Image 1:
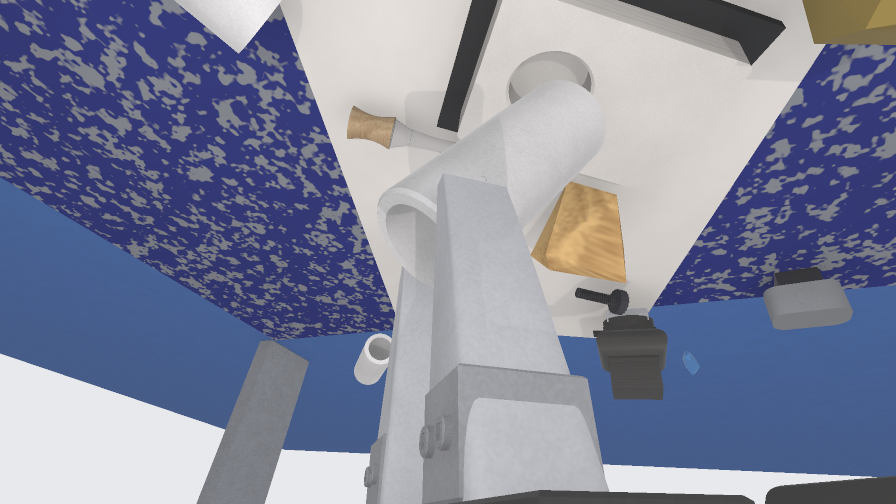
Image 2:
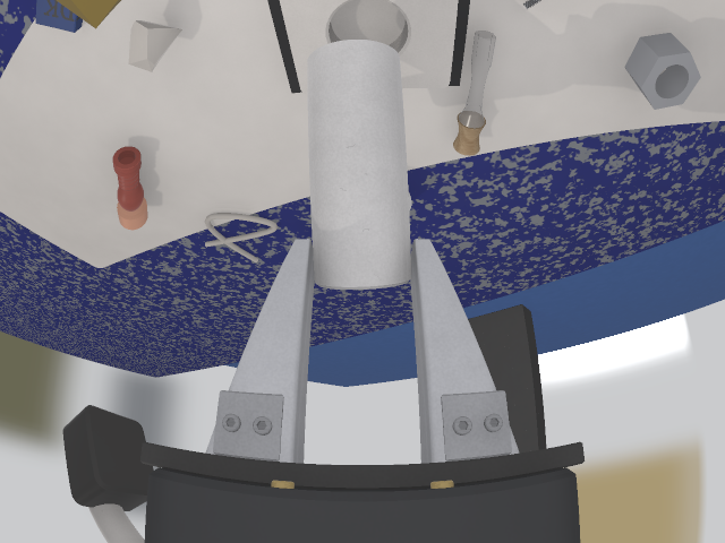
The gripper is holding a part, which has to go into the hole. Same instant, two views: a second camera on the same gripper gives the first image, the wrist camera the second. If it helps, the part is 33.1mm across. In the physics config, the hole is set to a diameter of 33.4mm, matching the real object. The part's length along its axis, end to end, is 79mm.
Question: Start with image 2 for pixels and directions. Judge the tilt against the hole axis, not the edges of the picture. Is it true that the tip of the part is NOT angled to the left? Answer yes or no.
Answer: no

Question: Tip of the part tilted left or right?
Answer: Left

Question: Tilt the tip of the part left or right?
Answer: Right

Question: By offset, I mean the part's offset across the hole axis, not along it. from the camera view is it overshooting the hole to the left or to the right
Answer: to the left

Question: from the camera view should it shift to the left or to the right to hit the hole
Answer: to the right

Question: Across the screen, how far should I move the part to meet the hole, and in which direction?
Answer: 5.7 mm to the right

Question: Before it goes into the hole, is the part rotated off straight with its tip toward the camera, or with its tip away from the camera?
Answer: It's rotated with its tip toward the camera.

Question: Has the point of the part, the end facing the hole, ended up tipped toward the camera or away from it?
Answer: Toward the camera

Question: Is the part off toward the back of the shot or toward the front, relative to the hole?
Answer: Toward the front

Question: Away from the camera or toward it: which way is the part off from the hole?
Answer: toward
